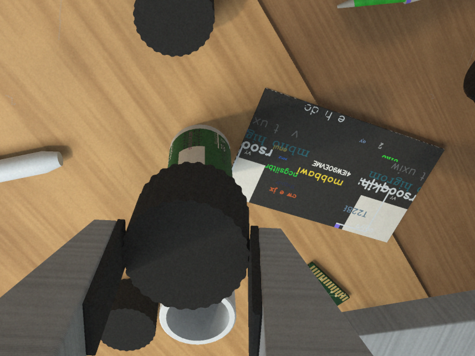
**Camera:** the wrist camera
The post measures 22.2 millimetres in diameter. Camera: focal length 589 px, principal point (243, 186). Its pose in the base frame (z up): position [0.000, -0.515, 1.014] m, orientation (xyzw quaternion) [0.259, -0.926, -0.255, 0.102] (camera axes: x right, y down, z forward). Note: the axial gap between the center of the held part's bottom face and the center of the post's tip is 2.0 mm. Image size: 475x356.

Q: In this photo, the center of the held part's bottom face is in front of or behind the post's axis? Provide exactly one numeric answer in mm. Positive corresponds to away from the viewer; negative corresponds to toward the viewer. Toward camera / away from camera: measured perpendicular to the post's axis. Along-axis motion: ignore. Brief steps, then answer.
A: Leading end at (193, 213), post at (197, 318)
Gap along the axis ≈ 2.0 mm
Pushed straight on, it lands at (193, 208)
Its miss has a component of 109.0 px toward the viewer
Scale that way ≈ 2.88 px/mm
Offset = 109.0 / 2.88 = 37.8 mm
=> -37.8

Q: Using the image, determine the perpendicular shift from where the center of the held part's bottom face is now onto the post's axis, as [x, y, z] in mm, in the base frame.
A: [-19.9, 32.3, 0.0]

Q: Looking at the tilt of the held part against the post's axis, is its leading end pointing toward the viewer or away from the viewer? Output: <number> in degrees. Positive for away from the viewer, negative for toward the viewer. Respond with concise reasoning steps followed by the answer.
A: If it were straight, the held part would be seen about 34° from end-on
It's seen about 28° from end-on
Its back end leans 34 - 28 = 6° toward the viewer, so its leading end points away from the viewer
=> +6

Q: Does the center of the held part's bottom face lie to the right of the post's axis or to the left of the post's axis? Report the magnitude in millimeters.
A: left, 1.8 mm

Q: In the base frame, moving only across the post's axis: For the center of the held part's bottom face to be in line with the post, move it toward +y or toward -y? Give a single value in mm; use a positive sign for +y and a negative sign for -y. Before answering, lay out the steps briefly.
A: Move to the right ≈ 1.8 mm, along [-0.88, -0.48, 0.00]
Move away from the viewer ≈ 37.8 mm, along [-0.48, 0.88, 0.00]
y: 1.8 × -0.48 + 37.8 × 0.88 = 32.4 mm
=> +32.4

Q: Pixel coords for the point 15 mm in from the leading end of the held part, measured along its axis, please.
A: (188, 243)

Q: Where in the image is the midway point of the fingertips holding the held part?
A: (187, 244)

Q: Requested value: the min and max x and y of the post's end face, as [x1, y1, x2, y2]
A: [160, 290, 234, 344]

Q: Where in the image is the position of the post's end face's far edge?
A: (197, 344)

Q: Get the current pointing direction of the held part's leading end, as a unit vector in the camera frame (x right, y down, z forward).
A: [0.00, -0.42, 0.91]

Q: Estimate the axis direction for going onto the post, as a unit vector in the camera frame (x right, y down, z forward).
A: [-0.06, -0.53, 0.85]

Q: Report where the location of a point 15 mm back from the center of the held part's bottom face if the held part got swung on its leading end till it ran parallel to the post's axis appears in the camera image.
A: (192, 250)

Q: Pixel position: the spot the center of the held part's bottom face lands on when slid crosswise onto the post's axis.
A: (197, 323)
